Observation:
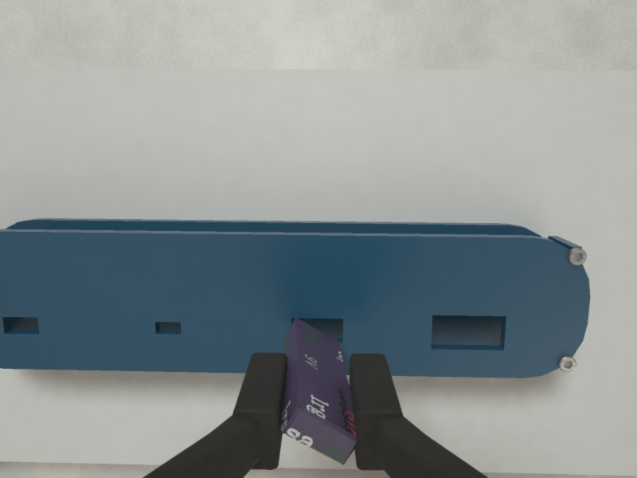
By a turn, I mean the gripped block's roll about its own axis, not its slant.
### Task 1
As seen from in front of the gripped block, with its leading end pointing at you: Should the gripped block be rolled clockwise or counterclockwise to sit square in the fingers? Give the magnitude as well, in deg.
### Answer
31° clockwise
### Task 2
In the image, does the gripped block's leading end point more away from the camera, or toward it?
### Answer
away
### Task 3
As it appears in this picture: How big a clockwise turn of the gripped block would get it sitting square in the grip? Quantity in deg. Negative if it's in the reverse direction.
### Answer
-31
